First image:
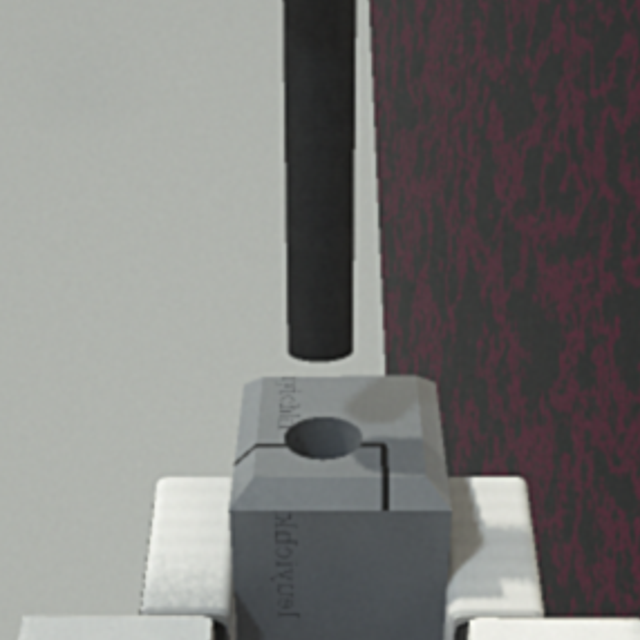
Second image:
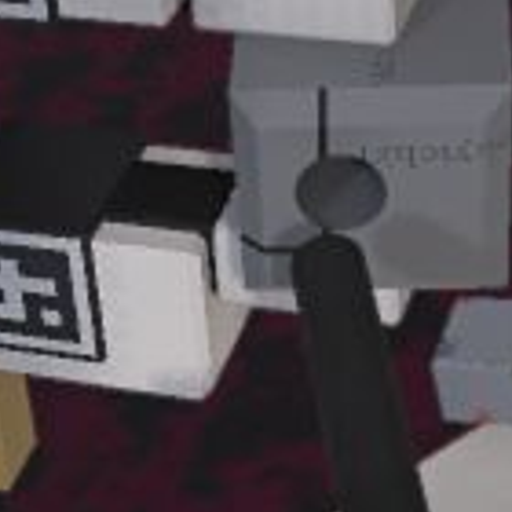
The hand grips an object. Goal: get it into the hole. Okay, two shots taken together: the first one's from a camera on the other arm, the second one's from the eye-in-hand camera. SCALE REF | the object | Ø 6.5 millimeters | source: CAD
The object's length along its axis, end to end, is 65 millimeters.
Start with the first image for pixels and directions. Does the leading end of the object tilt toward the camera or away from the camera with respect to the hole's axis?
Toward
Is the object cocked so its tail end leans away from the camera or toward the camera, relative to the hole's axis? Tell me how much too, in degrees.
Away, 10°
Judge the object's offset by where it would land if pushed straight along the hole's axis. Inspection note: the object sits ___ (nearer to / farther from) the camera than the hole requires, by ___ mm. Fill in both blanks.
Nearer to, 1 mm
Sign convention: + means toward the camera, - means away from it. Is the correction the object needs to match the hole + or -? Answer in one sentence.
The correction is -.
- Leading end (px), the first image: (320, 351)
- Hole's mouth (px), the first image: (323, 437)
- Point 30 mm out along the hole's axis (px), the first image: (320, 163)
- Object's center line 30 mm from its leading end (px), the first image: (319, 32)
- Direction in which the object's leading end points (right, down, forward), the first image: [0.03, 0.91, 0.42]
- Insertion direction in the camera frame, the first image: [0.05, 0.82, 0.57]
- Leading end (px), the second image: (327, 264)
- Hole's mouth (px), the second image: (340, 193)
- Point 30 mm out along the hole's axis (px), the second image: (329, 413)
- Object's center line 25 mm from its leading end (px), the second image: (372, 459)
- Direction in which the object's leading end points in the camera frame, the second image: [-0.07, -0.67, 0.74]
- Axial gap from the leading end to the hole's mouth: 11 mm
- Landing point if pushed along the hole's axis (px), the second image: (331, 191)
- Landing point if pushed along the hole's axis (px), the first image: (321, 441)
